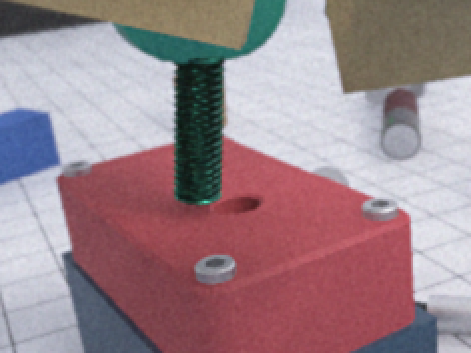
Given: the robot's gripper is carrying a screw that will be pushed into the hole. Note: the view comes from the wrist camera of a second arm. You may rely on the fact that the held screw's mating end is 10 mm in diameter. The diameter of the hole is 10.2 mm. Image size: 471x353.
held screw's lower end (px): (197, 197)
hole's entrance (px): (236, 203)
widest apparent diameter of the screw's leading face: 48 px
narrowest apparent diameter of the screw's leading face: 18 px
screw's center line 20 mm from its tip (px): (198, 100)
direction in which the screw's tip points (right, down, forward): [-0.06, 0.92, 0.39]
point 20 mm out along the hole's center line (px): (224, 109)
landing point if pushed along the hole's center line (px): (199, 211)
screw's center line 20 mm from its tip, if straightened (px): (182, 100)
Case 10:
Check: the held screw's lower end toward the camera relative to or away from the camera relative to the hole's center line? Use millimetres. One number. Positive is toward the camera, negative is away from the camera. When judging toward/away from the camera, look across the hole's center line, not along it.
1
